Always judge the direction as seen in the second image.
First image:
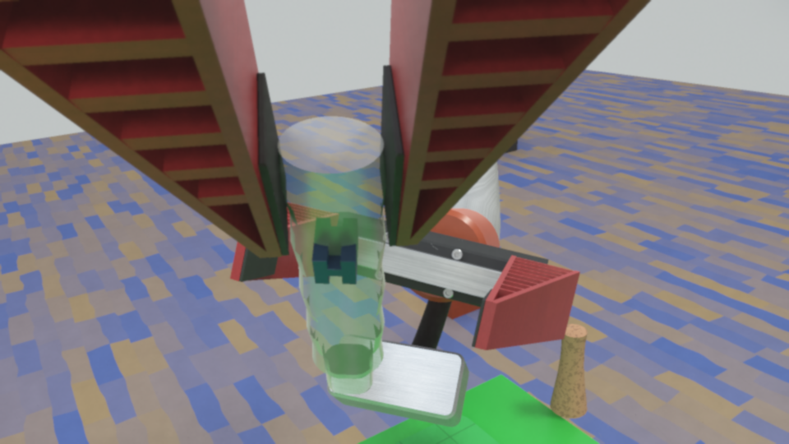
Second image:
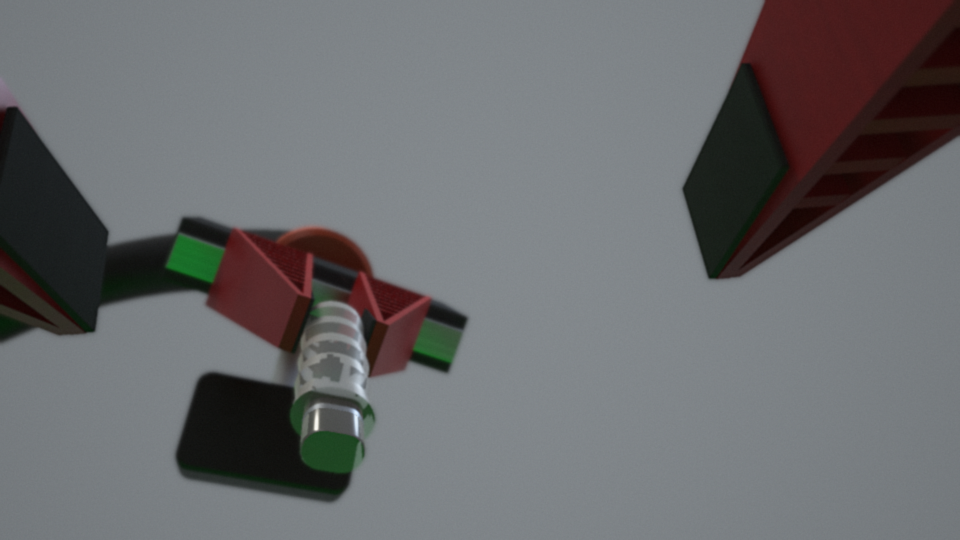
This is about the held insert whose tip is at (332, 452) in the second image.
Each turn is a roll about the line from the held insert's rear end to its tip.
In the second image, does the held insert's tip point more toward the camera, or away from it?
toward

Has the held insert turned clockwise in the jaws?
no
